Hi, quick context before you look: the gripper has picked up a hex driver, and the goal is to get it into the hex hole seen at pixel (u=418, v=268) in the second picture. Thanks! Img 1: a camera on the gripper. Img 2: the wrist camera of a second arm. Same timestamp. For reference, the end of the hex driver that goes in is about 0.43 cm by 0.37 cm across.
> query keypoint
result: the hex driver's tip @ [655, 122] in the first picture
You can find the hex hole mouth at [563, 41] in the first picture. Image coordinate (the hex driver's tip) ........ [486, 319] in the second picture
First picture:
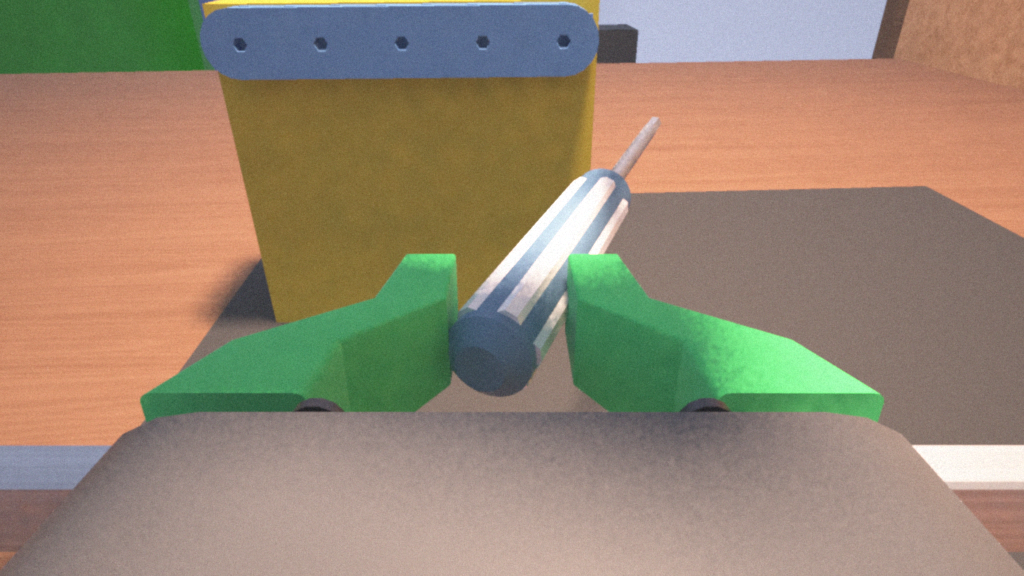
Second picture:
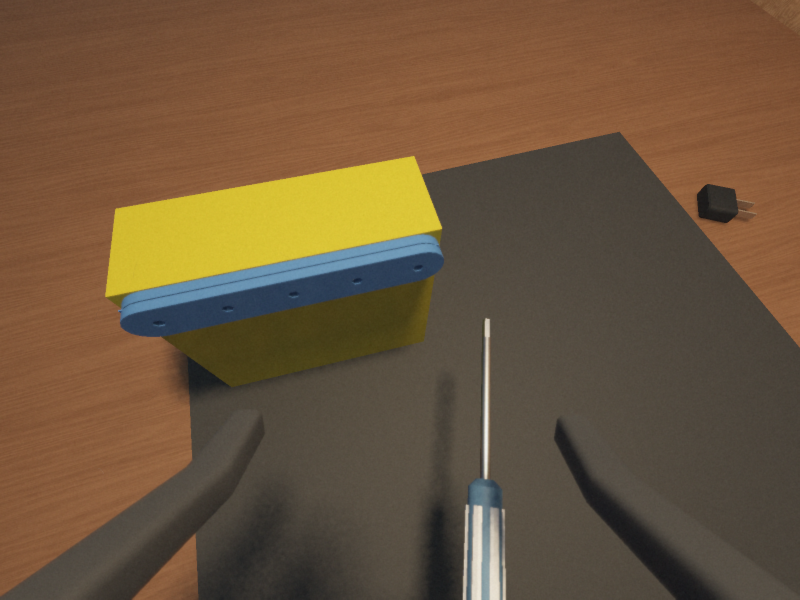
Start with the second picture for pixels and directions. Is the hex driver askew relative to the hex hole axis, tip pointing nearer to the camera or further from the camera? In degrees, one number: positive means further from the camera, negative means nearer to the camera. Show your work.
If it were straight, the hex driver would be seen about 70° from end-on
It's seen about 64° from end-on
Its rear end leans 70 - 64 = 6° nearer to the camera, so its tip points further from the camera
Answer: +6
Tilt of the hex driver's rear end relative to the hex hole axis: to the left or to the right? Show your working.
Tip at [486, 319]
50 mm back along its center line: [485, 422]
If it were straight, that would be at [526, 419]
The difference has a component of 39.3 px to the left
At about 2.3 px/mm, that's 39.3 / 2.3 = 17.1 mm
Its rear end leans asin(17.1 / 50) = 20° that way, so its tip points to the right
Answer: left
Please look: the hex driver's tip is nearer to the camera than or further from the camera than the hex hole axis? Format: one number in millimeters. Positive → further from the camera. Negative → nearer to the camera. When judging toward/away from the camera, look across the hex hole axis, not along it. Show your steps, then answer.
Tip at [486, 319], hex hole at [418, 268]
Gap along the axis ≈ 23.9 mm
Pushed straight in, it lands at [470, 280]
Its miss has a component of 29.3 px further from the camera
Scale that way ≈ 0.96 px/mm
Offset = 29.3 / 0.96 = 30.5 mm
Answer: +30.5
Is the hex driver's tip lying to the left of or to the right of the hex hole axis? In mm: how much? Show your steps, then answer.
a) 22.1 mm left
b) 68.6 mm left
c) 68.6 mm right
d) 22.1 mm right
Tip at [486, 319], hex hole at [418, 268]
Gap along the axis ≈ 23.9 mm
Pushed straight in, it lands at [470, 280]
Its miss has a component of 44.9 px to the right
Scale that way ≈ 2.03 px/mm
Offset = 44.9 / 2.03 = 22.1 mm
Answer: d
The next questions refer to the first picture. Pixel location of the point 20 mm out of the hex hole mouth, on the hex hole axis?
[568, 49]
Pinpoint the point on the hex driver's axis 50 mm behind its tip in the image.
[624, 164]
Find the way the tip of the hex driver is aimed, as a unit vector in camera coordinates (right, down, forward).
[0.36, -0.45, 0.82]
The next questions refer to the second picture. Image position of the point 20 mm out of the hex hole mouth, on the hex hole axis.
[430, 305]
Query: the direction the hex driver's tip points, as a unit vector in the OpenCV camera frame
[0.11, -0.87, 0.47]
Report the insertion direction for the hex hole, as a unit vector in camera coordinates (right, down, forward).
[-0.25, -0.86, 0.45]
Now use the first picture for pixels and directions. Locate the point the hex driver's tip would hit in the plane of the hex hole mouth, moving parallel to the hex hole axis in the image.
[641, 106]
